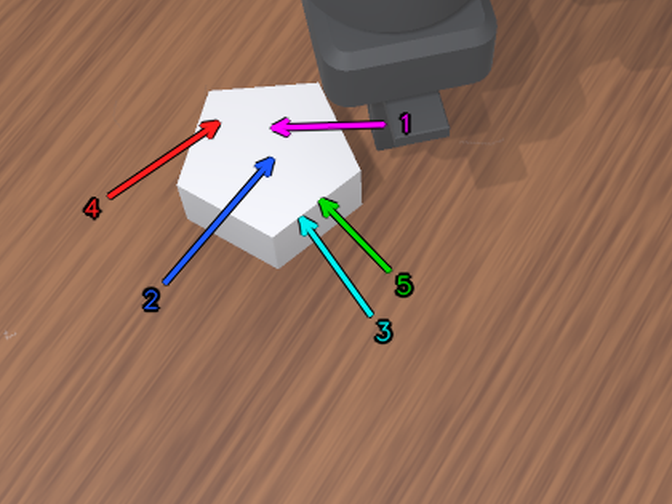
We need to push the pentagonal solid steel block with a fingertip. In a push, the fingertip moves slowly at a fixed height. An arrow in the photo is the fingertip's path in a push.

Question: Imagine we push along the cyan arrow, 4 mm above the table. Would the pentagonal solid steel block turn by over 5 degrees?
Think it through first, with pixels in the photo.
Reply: The push goes from [370, 314] to [302, 219].
In the photo, it goes mostly up.
The center of mass is at [270, 169]. Projected to the push's height, it's at [272, 181].
The push's line passes through the center of mass.
Pushing up, through the center of mass, slides it with almost no turn.
Answer: No.
